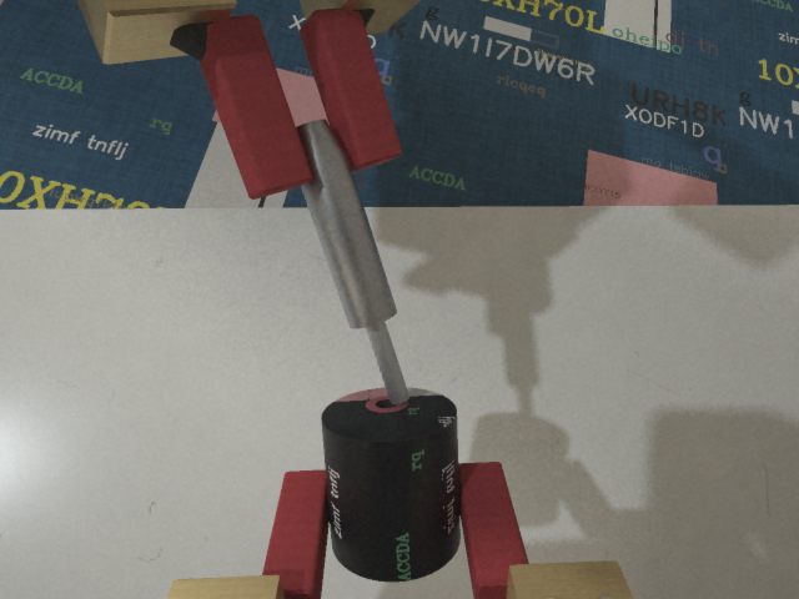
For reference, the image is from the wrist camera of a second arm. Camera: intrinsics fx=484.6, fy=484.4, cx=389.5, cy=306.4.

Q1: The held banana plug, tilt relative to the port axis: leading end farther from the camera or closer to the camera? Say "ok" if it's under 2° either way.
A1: Farther
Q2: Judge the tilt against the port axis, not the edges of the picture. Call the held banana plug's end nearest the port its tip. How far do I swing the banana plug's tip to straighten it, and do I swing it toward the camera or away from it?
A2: 2.5°, toward the camera
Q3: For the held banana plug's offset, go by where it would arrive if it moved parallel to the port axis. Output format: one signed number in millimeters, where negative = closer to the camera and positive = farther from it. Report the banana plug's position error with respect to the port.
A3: -1.4
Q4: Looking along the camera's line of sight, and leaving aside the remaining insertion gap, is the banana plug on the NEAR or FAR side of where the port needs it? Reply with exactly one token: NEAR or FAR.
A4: NEAR
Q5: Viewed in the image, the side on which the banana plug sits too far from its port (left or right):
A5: Right
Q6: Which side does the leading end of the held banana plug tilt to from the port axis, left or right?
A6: Right
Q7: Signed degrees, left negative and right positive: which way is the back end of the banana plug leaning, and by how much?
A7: -14.5°
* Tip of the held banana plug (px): (400, 401)
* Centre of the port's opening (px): (387, 403)
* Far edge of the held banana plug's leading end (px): (400, 399)
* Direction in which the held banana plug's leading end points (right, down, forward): [0.30, 0.93, 0.22]
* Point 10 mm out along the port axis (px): (384, 356)
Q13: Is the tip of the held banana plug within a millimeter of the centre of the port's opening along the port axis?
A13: Yes
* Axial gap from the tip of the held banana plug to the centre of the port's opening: 0.8 mm
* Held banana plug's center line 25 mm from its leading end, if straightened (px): (394, 278)
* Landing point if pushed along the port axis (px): (401, 405)
